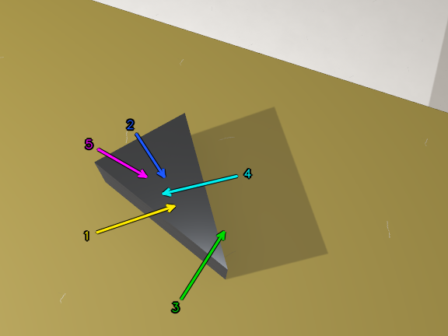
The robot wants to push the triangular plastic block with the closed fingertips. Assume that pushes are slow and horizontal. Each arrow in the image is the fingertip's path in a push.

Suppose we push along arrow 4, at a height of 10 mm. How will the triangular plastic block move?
It slides along with almost no turn.
